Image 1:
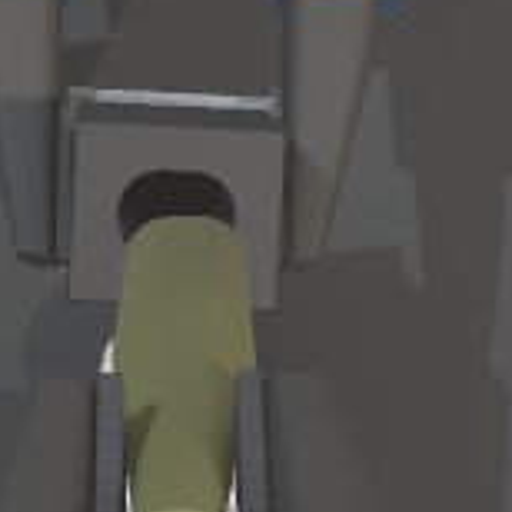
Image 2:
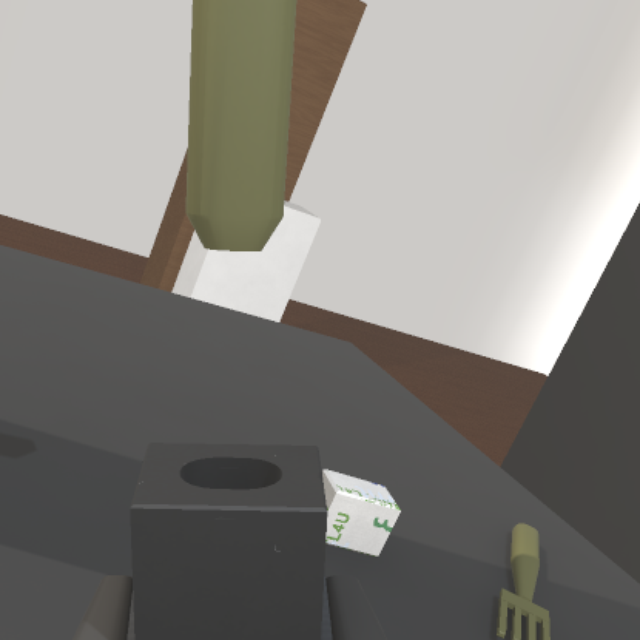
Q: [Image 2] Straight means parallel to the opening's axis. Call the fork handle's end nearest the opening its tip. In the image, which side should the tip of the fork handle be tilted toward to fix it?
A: Right
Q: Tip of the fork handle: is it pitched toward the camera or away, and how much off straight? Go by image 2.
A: Toward, 5°
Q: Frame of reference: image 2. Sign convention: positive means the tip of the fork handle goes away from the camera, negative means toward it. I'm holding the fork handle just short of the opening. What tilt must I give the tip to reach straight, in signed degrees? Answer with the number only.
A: 5
